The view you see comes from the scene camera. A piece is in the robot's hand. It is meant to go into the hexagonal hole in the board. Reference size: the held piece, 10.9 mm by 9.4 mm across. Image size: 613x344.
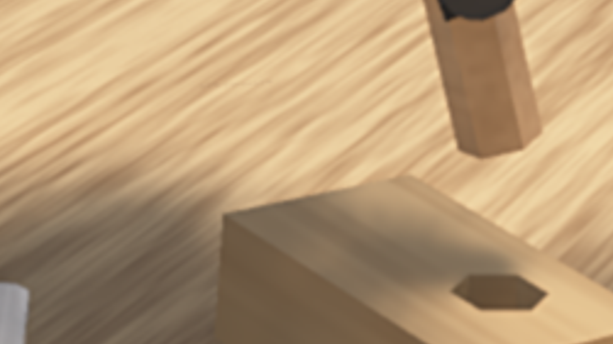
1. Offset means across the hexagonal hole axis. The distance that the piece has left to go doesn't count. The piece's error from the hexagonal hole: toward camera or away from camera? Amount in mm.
Away from camera, 7.1 mm.

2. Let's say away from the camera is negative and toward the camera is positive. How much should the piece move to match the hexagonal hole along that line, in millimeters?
+7.1 mm

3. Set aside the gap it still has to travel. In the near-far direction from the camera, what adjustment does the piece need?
Move it nearer the camera.

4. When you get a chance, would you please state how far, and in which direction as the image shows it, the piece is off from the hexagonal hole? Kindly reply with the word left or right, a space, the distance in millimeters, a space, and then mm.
left 1.7 mm

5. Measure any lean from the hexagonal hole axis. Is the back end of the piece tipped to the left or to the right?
left
